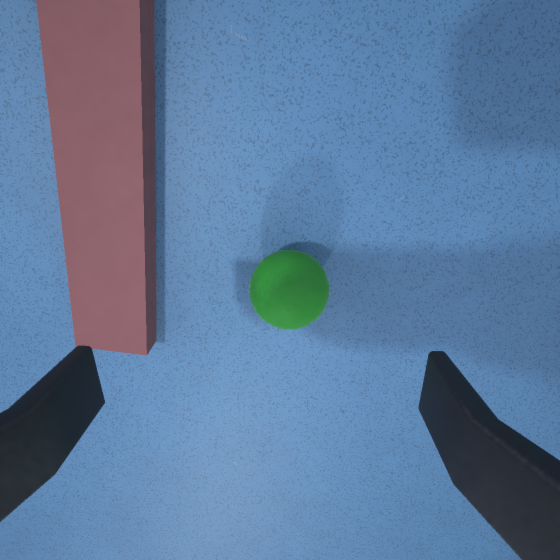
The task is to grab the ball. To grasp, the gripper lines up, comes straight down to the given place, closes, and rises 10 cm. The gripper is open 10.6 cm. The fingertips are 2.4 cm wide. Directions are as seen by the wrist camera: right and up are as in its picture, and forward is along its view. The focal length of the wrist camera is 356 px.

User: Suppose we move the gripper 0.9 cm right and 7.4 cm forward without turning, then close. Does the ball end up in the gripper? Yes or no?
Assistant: No

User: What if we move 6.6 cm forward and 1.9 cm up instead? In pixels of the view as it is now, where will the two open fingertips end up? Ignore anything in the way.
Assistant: (163, 305) and (370, 308)

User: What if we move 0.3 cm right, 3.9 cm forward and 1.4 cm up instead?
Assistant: (149, 320) and (392, 323)

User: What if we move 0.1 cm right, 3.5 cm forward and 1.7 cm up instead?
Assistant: (142, 315) and (392, 318)

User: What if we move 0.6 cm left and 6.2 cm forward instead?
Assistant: (149, 343) and (361, 346)
